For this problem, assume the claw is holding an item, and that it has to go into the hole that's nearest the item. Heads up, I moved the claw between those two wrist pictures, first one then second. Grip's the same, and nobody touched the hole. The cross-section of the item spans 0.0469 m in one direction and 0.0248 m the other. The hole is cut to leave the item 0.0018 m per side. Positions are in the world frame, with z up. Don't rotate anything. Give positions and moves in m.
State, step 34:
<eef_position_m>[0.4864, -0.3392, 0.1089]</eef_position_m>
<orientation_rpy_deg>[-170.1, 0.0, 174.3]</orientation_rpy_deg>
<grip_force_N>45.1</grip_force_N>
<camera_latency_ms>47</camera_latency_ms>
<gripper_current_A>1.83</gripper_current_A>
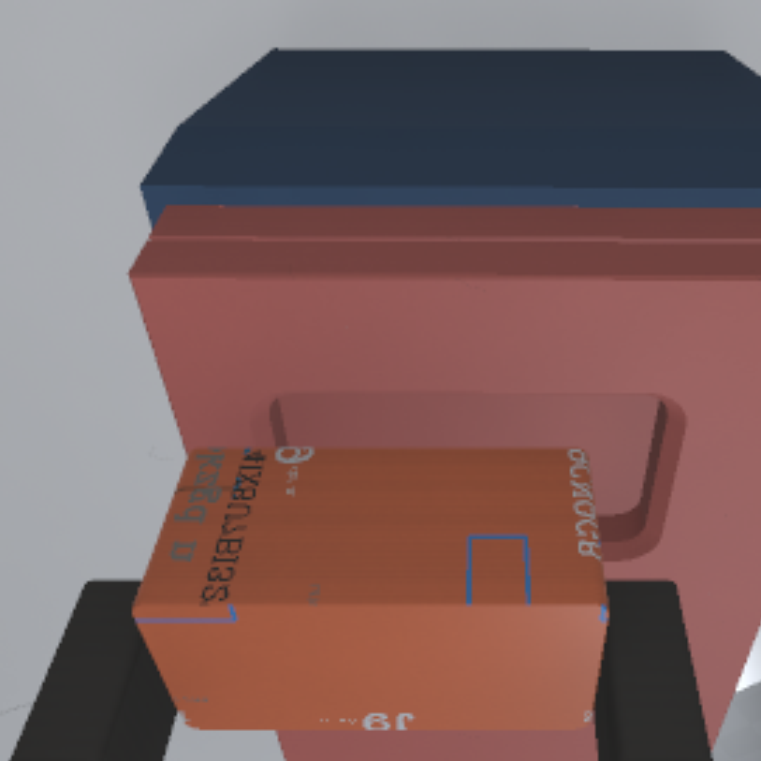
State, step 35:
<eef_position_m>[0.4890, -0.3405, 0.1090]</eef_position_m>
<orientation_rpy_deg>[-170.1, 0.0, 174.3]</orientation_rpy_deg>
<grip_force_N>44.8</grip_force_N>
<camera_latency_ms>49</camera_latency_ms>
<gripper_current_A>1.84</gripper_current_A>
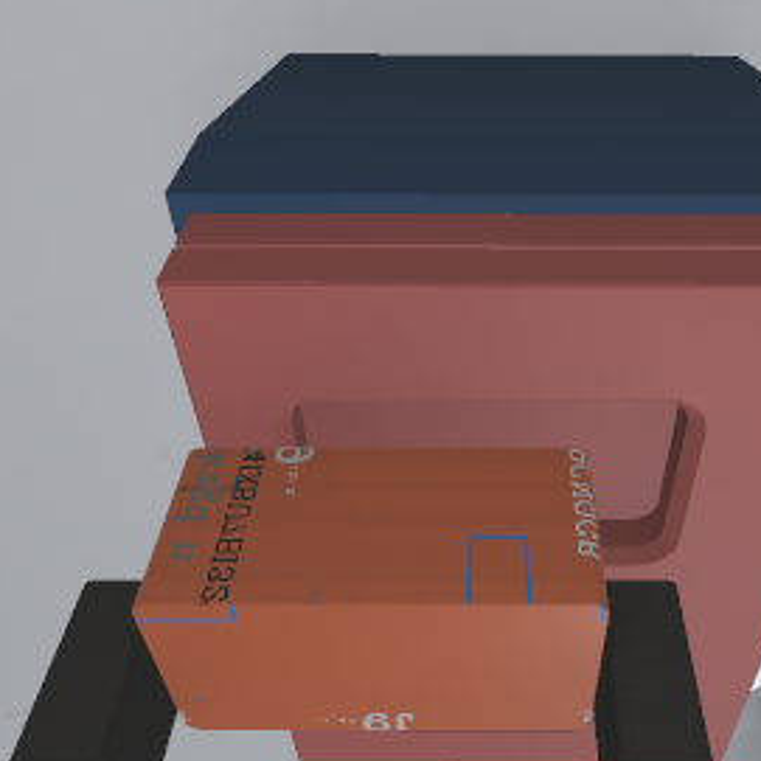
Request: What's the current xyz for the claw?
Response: [0.4890, -0.3405, 0.1090]
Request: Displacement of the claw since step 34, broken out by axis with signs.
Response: [0.0026, -0.0013, 0.0001]
